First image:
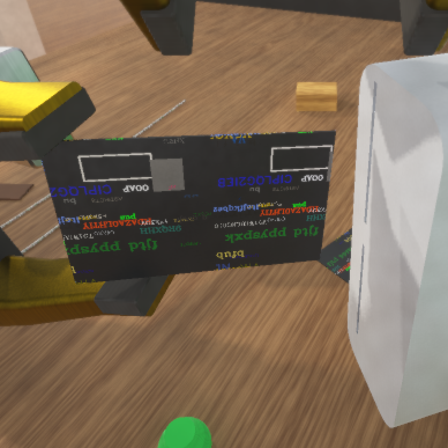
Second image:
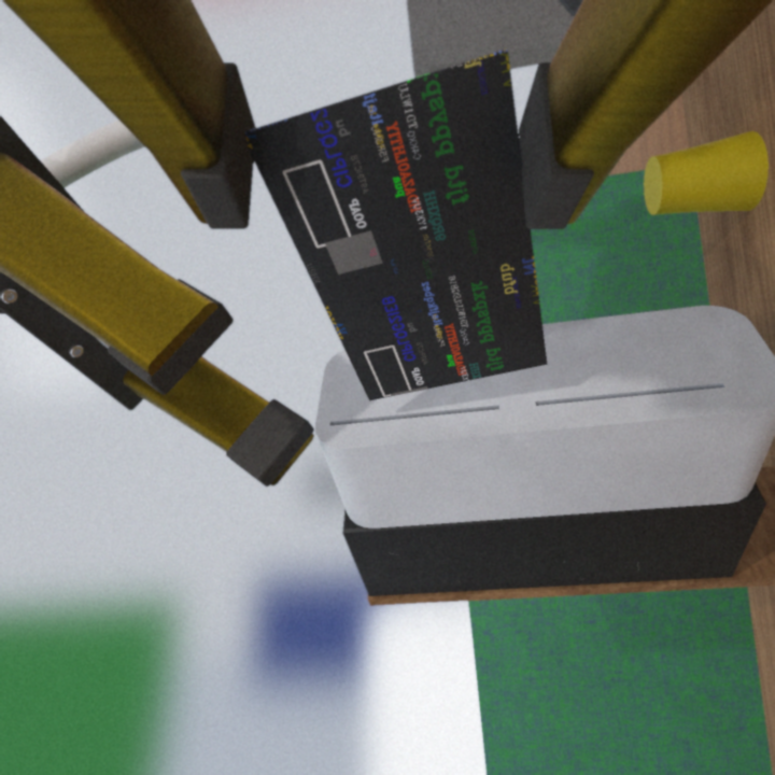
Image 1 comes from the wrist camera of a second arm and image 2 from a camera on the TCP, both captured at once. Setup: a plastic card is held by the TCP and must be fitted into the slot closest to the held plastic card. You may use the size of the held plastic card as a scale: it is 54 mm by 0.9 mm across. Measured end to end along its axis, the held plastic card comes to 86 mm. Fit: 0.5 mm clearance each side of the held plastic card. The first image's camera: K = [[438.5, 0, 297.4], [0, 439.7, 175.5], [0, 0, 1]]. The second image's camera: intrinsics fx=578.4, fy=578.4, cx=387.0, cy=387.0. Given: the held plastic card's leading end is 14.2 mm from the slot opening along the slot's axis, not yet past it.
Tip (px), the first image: [327, 201]
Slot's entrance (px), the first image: [369, 160]
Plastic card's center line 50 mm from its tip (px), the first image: [179, 211]
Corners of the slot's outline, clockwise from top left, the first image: [374, 82], [377, 84], [366, 223], [364, 220]
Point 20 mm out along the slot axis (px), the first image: [312, 171]
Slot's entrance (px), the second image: [412, 415]
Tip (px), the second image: [455, 382]
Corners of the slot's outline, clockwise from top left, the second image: [331, 421], [497, 405], [498, 409], [331, 425]
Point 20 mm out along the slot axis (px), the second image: [403, 370]
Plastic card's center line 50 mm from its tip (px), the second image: [414, 245]
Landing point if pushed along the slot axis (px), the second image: [460, 415]
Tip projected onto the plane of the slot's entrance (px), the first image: [365, 193]
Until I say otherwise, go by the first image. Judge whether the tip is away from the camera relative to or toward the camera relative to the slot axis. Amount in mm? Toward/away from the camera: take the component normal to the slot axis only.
Away, 11 mm
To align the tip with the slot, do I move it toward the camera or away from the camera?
Toward
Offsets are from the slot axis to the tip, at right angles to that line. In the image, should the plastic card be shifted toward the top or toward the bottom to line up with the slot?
Toward the top
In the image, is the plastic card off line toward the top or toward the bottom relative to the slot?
Toward the bottom
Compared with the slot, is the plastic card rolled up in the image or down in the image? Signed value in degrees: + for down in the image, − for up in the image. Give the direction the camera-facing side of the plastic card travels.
-2
